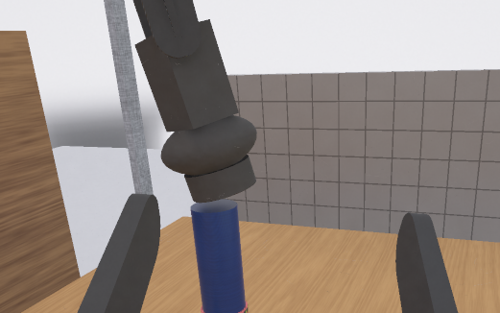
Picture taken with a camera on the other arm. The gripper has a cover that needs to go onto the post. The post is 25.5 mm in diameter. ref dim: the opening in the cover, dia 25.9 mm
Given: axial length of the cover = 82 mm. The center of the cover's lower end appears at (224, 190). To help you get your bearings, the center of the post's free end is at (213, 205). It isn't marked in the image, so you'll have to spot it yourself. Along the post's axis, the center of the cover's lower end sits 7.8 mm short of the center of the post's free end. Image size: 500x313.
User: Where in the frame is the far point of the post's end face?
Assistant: (213, 199)
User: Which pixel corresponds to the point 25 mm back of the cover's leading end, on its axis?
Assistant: (209, 145)
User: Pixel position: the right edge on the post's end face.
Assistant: (237, 203)
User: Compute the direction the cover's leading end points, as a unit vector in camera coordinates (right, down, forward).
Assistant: [0.27, 0.89, 0.36]
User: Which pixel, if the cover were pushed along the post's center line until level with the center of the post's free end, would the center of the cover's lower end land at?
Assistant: (226, 204)
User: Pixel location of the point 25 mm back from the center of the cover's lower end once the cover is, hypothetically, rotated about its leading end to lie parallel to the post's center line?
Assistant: (220, 144)
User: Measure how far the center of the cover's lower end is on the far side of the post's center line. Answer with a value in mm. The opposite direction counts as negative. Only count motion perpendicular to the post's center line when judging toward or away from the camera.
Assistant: +1
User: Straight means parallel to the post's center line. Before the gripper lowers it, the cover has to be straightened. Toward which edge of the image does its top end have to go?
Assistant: Right
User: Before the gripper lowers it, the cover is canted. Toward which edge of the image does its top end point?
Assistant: Left
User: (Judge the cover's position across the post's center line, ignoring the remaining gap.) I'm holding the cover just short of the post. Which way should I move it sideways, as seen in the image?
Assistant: Left.
